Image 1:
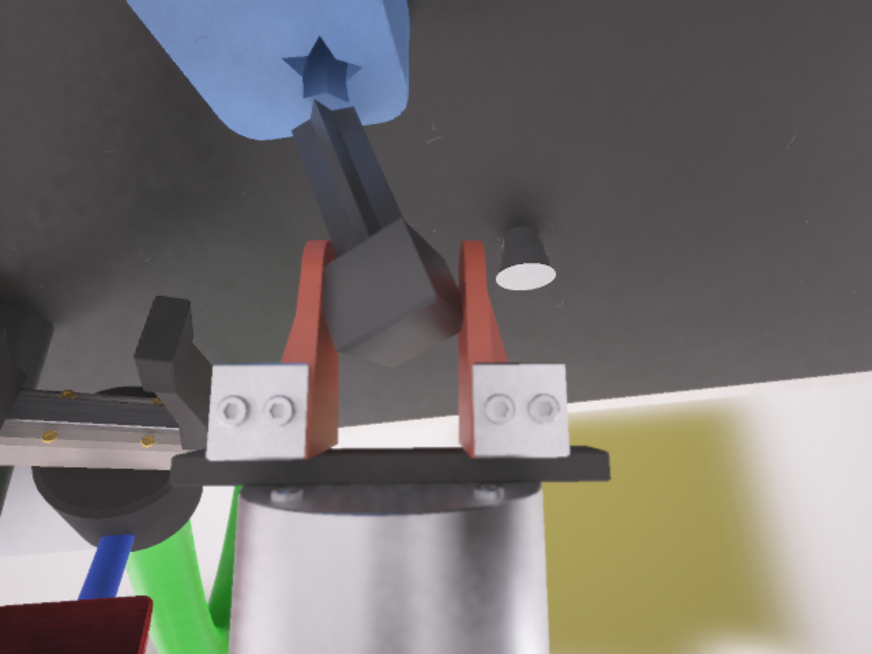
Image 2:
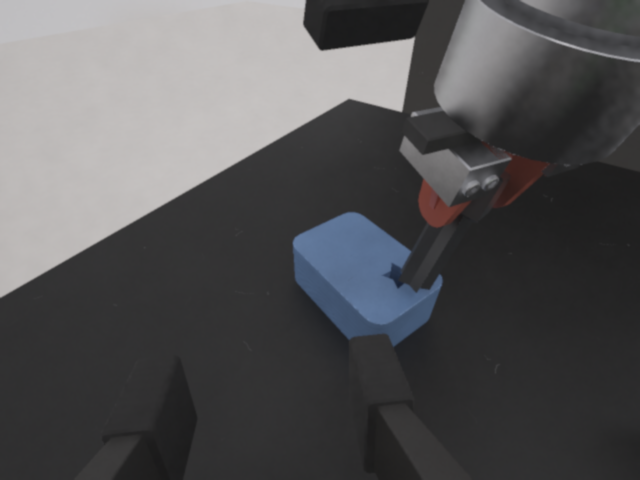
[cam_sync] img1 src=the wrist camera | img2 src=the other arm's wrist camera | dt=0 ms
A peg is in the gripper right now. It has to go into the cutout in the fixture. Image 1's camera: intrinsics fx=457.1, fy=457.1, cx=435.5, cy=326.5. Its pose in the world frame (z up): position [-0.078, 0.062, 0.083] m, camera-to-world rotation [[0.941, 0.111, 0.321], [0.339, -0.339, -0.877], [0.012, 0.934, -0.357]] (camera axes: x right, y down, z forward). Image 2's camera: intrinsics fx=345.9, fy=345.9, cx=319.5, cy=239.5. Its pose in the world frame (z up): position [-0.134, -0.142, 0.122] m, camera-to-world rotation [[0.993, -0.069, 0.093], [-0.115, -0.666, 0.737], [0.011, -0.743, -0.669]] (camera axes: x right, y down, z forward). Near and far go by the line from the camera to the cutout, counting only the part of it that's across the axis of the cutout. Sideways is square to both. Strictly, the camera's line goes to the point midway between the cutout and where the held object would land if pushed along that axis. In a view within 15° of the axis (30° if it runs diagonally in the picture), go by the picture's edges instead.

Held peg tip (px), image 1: (326, 126)
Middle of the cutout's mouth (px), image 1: (323, 73)
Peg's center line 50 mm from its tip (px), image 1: (389, 284)
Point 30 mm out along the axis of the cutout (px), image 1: (313, 174)
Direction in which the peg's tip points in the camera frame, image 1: [-0.37, -0.86, 0.36]
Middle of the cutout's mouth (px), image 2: (400, 275)
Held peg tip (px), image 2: (412, 281)
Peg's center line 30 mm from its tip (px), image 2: (442, 232)
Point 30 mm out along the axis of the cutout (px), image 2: (410, 232)
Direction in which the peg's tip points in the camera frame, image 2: [-0.32, 0.82, 0.48]
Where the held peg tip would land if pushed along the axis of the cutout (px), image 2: (410, 289)
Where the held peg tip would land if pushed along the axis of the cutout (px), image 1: (327, 108)
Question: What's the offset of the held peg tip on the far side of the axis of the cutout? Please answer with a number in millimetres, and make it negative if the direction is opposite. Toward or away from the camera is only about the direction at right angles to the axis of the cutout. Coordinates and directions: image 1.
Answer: 10.4
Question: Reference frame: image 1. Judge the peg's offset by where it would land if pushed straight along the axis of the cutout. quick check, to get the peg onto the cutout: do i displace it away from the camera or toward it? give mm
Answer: toward the camera, 10.4 mm
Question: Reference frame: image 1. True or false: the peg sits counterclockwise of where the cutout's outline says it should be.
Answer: True.
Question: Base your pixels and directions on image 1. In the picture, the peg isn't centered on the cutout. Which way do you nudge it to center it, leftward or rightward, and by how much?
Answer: Leftward, 1.8 mm
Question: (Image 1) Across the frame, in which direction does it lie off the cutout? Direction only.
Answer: right
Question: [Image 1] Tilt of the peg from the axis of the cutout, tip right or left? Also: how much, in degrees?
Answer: Left, 19°
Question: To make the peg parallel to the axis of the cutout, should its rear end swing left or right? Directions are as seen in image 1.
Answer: Left
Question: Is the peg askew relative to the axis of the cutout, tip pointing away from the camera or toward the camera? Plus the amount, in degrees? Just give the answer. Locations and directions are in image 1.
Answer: Away, 8°
